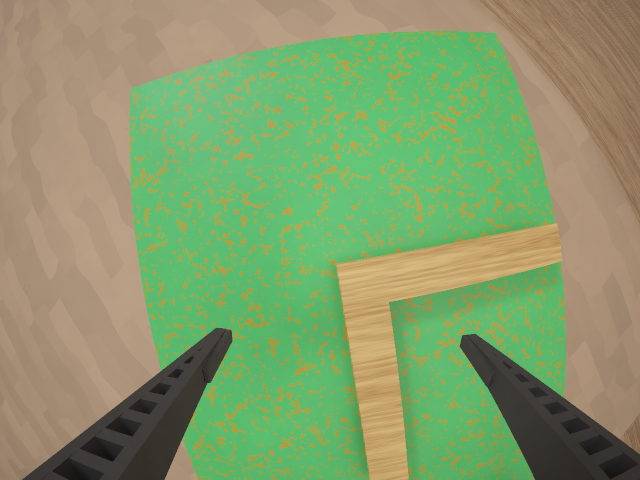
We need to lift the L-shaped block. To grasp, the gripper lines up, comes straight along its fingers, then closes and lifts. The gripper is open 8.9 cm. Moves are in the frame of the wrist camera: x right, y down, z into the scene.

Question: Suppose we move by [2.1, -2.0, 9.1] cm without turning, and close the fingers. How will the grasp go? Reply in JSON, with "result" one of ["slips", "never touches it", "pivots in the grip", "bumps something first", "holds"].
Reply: {"result": "bumps something first"}

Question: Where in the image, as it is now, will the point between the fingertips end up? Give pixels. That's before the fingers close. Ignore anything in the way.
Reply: [369, 268]

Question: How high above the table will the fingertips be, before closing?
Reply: 1.3 cm

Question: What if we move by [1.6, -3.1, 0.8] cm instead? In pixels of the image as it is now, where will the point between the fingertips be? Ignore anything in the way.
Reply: [388, 257]

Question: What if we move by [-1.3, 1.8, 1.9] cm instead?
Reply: [315, 368]
